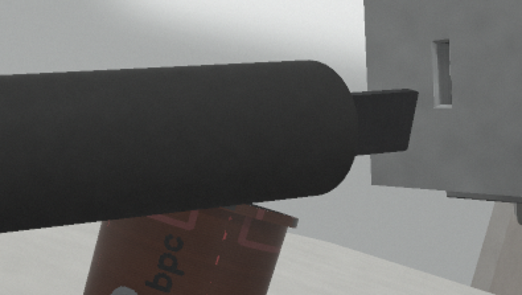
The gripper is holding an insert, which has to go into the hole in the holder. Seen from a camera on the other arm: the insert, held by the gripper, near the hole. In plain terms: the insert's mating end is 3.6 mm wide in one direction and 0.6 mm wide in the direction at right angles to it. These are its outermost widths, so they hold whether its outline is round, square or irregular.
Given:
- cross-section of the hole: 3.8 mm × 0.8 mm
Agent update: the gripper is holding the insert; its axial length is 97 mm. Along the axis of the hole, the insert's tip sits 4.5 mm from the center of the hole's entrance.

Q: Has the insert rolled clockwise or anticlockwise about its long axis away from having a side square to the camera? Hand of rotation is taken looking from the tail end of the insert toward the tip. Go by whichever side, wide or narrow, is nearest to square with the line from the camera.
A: Clockwise
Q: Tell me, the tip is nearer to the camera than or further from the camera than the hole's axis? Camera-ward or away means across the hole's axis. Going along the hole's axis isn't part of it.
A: Nearer
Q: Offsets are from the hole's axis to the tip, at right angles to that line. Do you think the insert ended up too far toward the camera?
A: Yes
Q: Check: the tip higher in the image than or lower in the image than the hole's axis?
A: Lower
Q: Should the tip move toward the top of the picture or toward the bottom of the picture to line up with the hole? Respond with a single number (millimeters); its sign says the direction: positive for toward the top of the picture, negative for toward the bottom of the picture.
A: 2.7
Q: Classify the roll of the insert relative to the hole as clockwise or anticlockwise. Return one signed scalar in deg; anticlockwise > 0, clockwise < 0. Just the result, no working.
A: -17
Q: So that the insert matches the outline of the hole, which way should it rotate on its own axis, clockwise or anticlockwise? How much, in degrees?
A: Anticlockwise, 17°
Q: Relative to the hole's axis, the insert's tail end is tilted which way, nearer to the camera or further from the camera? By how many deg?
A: Nearer, 1°
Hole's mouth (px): (441, 73)
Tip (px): (408, 119)
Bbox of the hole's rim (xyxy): [434, 42, 449, 104]
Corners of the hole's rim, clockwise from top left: (434, 43), (446, 42), (449, 104), (436, 104)
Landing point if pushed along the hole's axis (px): (467, 117)
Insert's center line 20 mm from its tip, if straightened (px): (99, 132)
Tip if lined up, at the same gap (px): (384, 75)
